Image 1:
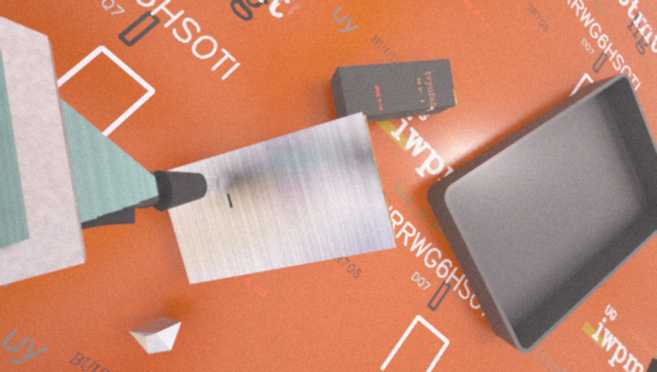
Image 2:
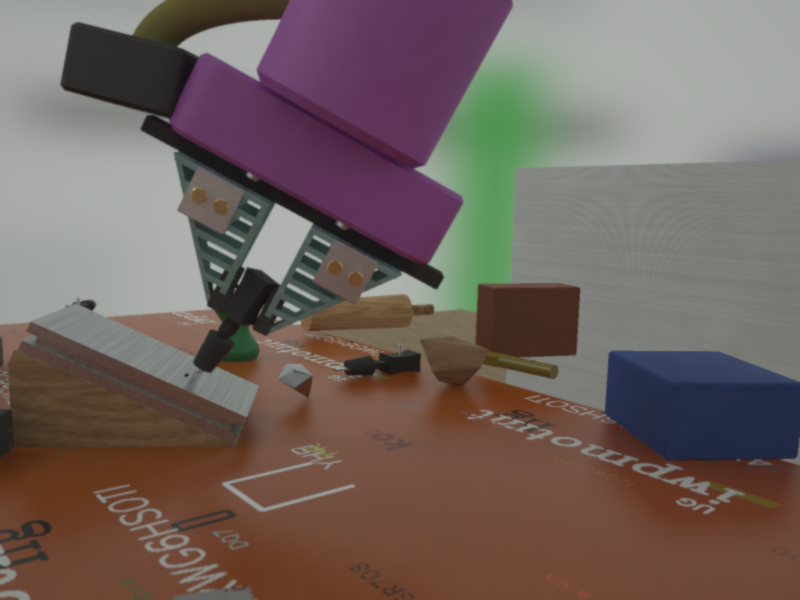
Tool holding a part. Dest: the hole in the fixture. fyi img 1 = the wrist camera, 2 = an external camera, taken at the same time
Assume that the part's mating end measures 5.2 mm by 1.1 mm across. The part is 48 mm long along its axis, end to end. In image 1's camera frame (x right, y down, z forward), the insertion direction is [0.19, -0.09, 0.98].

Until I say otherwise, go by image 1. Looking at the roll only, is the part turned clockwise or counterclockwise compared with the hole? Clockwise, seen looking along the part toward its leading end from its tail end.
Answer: clockwise
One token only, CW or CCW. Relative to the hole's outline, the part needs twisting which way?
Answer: CCW
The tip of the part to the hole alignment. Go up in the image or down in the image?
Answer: down
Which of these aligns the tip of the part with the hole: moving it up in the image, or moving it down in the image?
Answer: down
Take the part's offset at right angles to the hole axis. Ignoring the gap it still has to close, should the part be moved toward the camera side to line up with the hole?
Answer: Yes
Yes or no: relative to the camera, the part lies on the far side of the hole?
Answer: Yes
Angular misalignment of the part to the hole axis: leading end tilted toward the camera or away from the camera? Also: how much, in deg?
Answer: 9° toward
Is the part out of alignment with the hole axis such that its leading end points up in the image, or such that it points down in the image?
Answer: down
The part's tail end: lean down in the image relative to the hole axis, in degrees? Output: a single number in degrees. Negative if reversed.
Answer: -2
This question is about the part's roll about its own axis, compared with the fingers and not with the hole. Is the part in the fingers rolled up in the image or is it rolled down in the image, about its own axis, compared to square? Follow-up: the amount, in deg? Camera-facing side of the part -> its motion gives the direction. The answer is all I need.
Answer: 22° down
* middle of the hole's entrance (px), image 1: (229, 200)
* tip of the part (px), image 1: (215, 183)
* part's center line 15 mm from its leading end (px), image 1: (177, 188)
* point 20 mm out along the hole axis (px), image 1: (187, 213)
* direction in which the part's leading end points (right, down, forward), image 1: [0.34, -0.08, 0.94]
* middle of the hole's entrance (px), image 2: (186, 375)
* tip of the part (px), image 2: (191, 382)
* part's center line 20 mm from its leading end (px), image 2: (221, 338)
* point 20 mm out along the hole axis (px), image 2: (209, 328)
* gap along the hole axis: 0.5 mm
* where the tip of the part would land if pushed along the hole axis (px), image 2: (191, 383)
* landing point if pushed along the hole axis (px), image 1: (216, 183)
